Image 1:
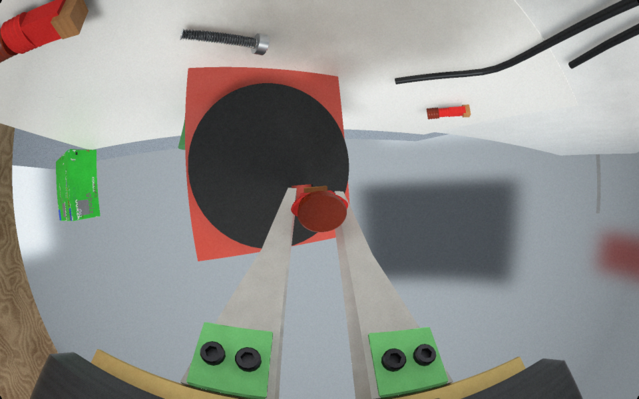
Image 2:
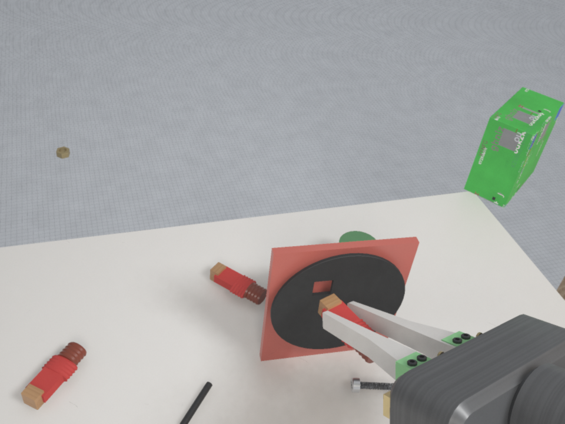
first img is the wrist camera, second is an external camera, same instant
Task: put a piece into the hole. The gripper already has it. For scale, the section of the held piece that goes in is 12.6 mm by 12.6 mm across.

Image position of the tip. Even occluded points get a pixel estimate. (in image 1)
[315, 197]
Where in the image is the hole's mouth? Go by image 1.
[303, 196]
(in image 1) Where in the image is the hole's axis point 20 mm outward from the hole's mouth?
[317, 197]
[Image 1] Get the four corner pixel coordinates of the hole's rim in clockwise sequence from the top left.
[291, 185], [312, 184], [314, 206], [293, 209]
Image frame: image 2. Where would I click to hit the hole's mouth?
[322, 288]
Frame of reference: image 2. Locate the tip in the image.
[325, 302]
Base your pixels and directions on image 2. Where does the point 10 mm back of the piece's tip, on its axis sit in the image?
[334, 311]
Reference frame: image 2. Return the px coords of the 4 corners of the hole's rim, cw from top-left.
[314, 282], [333, 280], [330, 293], [311, 295]
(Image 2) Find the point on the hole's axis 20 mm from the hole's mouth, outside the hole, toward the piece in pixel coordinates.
[330, 309]
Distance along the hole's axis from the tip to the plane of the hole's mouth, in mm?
14.3 mm
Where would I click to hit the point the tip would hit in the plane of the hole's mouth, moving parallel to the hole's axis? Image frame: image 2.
[320, 287]
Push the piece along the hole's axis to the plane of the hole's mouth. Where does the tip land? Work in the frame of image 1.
[306, 196]
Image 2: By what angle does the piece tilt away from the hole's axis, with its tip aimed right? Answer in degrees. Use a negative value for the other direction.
-22
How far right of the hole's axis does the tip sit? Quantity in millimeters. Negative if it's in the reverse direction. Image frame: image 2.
-1.5
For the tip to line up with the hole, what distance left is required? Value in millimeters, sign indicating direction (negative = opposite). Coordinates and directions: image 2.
-1.5
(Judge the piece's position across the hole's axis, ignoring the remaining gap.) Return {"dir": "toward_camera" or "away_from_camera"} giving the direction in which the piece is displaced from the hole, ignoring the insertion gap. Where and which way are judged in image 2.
{"dir": "toward_camera"}
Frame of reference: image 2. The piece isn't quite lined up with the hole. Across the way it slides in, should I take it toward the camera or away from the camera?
away
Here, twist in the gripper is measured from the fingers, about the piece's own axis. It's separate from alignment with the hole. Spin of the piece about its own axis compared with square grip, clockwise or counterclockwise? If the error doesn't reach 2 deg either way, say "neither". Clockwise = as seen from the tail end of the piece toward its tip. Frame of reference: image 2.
Counterclockwise
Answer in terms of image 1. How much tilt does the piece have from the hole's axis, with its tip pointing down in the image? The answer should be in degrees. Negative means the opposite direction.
-6
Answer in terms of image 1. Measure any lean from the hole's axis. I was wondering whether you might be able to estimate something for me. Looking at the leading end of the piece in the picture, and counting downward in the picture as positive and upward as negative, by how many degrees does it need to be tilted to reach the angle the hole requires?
+6°
